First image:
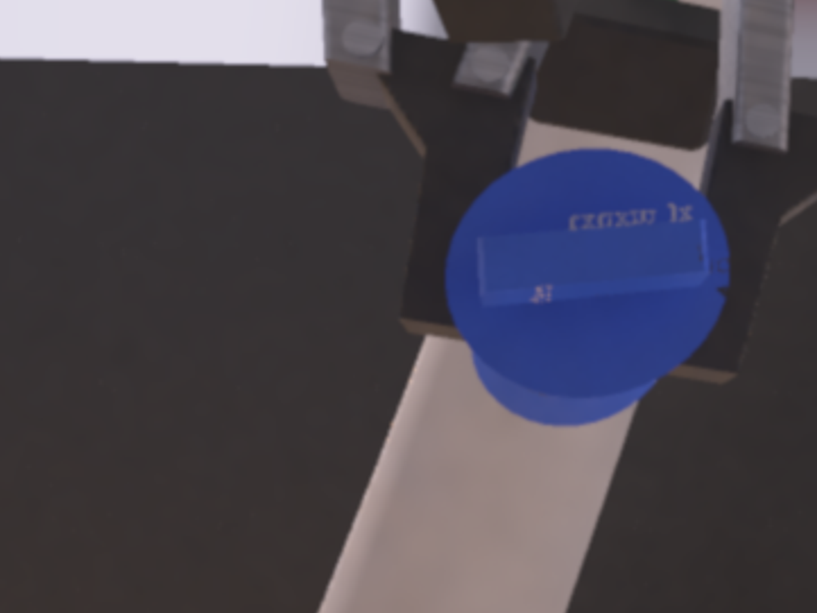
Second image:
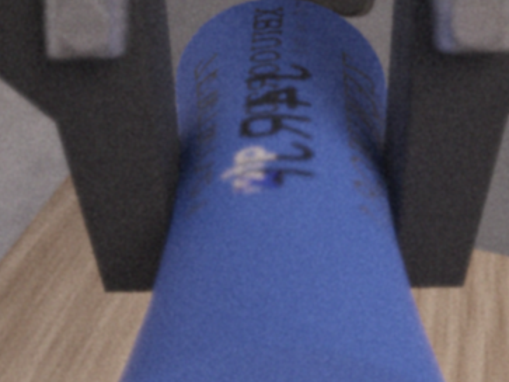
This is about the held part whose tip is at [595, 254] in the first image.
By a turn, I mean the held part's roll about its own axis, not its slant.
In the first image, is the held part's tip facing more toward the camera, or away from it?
Toward
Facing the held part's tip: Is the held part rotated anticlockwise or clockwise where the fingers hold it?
Anticlockwise
